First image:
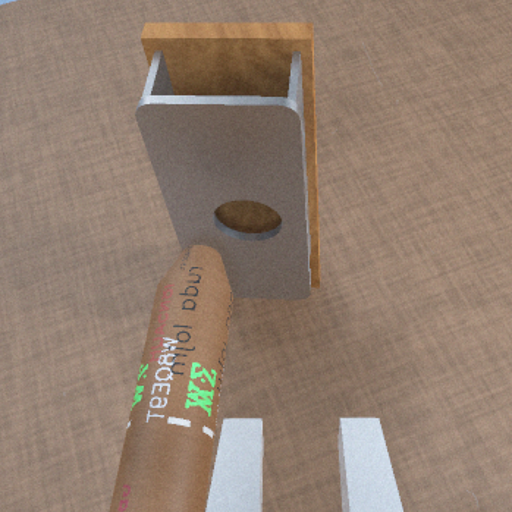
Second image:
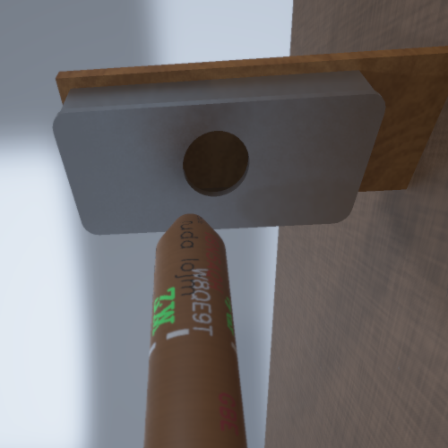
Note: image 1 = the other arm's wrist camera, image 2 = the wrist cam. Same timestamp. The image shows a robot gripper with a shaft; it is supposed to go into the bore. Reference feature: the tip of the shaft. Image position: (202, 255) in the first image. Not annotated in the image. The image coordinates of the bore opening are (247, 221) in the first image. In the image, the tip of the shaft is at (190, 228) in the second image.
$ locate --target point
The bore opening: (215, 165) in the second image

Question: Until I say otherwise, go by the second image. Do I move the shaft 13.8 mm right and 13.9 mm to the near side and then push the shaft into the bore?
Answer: Yes. It's already straight, so go ahead.
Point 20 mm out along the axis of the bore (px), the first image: (242, 259)
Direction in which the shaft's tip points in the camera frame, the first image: [0.08, -0.83, 0.55]
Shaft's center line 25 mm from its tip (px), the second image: (190, 264)
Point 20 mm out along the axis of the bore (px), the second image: (218, 189)
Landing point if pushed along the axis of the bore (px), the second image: (189, 195)
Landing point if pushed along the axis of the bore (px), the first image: (211, 202)
